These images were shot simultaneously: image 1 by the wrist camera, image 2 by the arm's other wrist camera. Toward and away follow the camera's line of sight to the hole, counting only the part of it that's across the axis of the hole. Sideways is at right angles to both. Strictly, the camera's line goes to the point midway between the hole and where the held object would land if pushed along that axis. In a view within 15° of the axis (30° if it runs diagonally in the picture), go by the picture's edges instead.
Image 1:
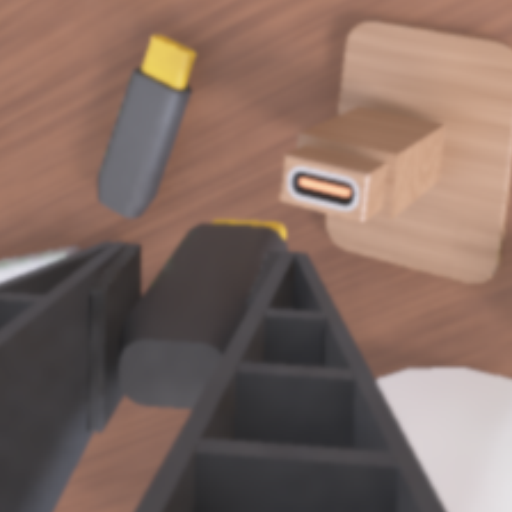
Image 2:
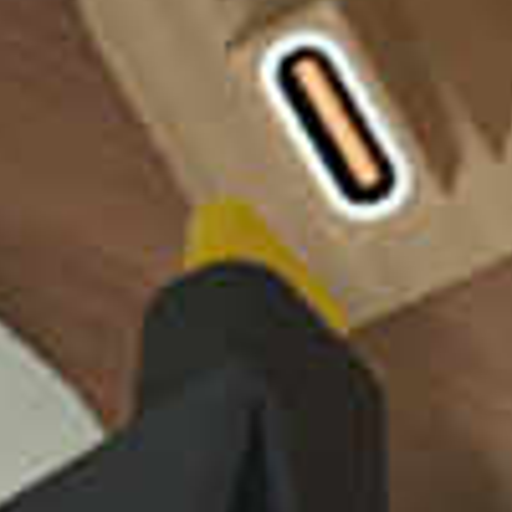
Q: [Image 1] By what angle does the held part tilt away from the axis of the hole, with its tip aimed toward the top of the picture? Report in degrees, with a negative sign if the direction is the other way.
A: 12

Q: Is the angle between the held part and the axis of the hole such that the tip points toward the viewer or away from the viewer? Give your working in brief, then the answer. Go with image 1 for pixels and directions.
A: Tip at (247, 233)
30 mm back along its center line: (205, 312)
If it were straight, that would be at (143, 295)
The difference has a component of 41.5 px toward the viewer
At about 6.32 px/mm, that's 41.5 / 6.32 = 6.6 mm
Its tail end leans asin(6.6 / 30) = 13° that way, so its tip points away from the viewer
So: away

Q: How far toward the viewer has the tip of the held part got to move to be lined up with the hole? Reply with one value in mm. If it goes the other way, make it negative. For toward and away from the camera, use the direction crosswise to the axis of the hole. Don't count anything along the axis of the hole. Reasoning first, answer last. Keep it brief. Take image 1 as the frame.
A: Image 1: tip at (247, 233), hole at (322, 188)
Image 2: tip at (267, 269), hole at (335, 126)
Let g be the gap along the axis, d the offset away from image 1's camera, and s the offset downward in image 1
s ≈ -0.1 mm
In image 1 it looks 14.2 mm out along the axis: 0.45 g + 0.89 d = 14.2
In image 2 it looks 0.1 mm across the axis (right is positive): -1.0 d + 0.09 s = 0.1
Solving: g = 31.8 mm, d = -0.1 mm
So: -0.1

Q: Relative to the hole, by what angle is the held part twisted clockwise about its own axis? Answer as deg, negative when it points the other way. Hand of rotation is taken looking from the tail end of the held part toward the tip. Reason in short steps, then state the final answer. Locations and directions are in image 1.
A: Across its tip, its midline runs from (208, 231) to (286, 235)
Matched to the hole, that would run from (208, 227) to (286, 238)
So it's rolled about 5° anticlockwise
So: -5
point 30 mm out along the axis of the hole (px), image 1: (251, 231)
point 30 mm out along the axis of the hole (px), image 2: (268, 261)
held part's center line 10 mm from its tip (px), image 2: (263, 364)
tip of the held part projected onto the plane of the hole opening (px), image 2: (338, 125)
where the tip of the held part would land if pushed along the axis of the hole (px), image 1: (323, 187)

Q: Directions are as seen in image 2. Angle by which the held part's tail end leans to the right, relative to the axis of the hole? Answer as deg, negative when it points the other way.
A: 14
